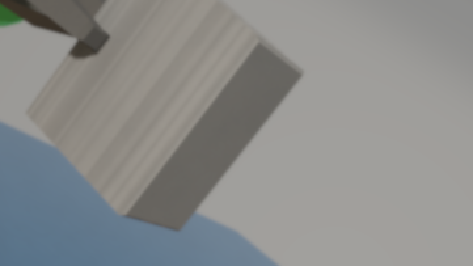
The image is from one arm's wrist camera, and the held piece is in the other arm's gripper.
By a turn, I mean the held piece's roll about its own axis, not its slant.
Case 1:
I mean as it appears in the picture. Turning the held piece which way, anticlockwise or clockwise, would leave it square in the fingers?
Clockwise

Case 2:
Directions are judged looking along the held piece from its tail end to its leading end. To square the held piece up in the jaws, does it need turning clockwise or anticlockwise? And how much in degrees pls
Anticlockwise, 5°

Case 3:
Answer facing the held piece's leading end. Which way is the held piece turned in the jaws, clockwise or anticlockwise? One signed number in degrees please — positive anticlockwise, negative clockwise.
+5

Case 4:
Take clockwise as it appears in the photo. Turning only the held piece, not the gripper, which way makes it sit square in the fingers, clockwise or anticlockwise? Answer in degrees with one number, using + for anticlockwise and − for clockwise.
-5
